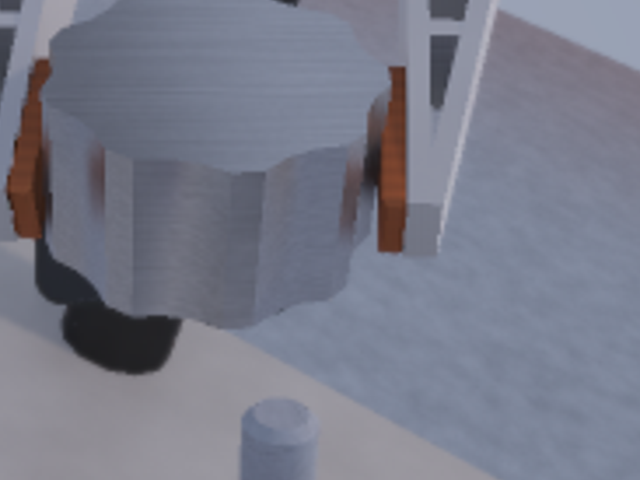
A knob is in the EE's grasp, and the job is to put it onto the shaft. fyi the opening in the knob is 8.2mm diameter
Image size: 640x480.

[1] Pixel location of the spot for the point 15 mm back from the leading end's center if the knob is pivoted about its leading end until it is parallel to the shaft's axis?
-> (211, 73)

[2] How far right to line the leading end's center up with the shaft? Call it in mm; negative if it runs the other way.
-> 8.1

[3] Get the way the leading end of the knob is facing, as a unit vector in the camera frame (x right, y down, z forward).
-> [-0.02, 0.79, 0.61]

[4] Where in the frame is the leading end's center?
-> (206, 223)

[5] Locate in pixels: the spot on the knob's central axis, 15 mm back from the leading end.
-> (213, 88)

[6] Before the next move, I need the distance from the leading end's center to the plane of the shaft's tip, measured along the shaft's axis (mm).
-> 20.9 mm

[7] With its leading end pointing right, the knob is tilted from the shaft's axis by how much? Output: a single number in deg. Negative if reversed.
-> -1.4

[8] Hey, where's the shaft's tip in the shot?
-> (281, 413)

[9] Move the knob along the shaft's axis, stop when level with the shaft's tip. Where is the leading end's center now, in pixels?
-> (200, 407)

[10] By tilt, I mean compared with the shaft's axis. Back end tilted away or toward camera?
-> toward

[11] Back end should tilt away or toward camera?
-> away

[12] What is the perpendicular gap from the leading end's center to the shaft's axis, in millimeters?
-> 8.1 mm
